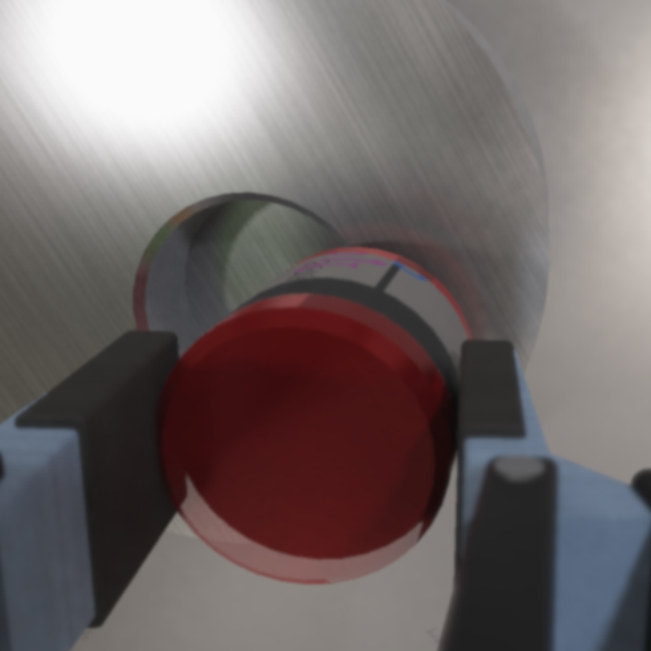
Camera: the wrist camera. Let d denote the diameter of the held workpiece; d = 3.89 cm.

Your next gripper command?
Shift the held workpiece 20.5 mm left and 5.5 mm up in the image. Then push it straight in.
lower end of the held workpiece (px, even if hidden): (363, 355)
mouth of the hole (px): (254, 314)
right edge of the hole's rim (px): (366, 315)
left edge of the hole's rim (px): (142, 313)
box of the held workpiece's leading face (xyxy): [263, 257, 462, 448]
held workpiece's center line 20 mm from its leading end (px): (337, 396)
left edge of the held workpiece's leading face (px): (263, 354)
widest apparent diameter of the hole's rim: 232 px
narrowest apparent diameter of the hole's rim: 211 px
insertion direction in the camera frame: [0.04, -0.27, 0.96]
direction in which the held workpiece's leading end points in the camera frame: [0.04, -0.27, 0.96]
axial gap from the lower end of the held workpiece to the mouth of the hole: 6.1 mm
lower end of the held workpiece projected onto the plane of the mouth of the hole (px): (369, 345)
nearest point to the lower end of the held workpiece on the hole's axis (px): (243, 323)
